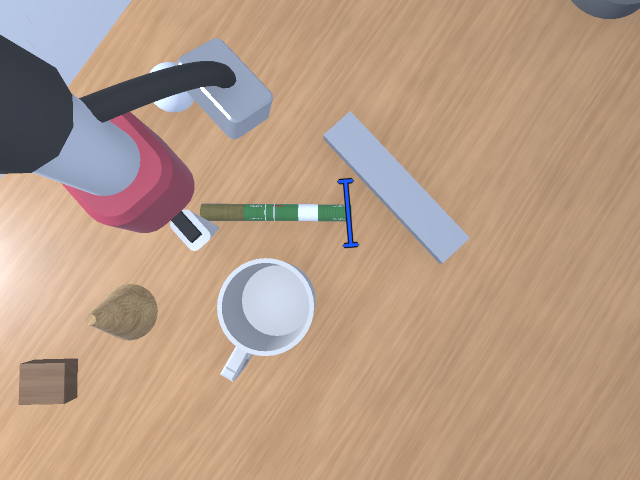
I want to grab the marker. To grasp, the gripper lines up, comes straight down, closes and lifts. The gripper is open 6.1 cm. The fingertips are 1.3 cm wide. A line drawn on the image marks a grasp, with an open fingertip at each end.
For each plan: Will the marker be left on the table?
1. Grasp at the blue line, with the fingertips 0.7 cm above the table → No
